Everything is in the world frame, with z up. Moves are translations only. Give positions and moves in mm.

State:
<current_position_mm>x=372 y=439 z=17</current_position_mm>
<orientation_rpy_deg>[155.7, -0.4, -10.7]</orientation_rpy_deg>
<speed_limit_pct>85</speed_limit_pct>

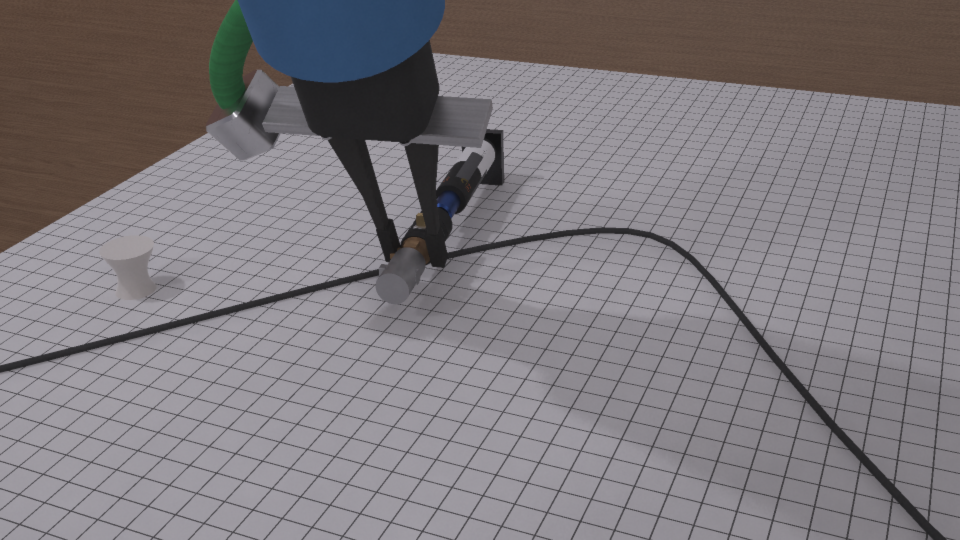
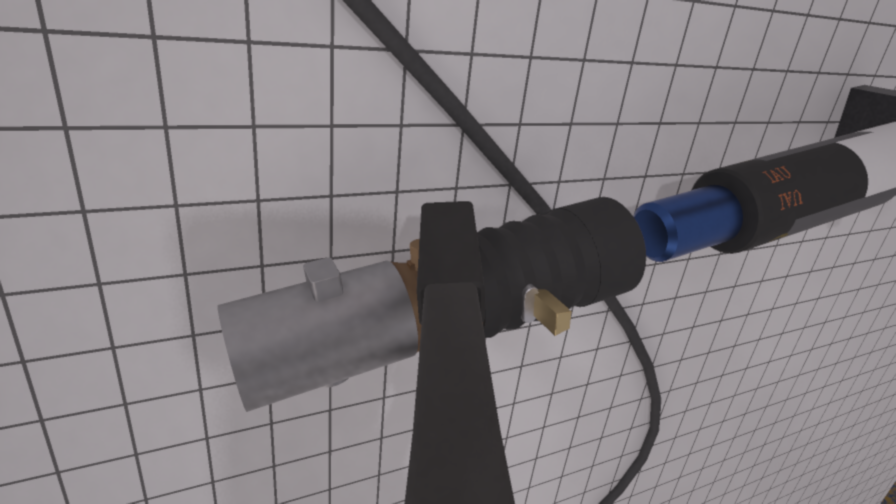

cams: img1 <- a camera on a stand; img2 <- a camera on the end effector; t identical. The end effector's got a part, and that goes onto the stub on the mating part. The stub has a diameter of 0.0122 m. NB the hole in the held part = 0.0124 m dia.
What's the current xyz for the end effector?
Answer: x=372 y=439 z=17
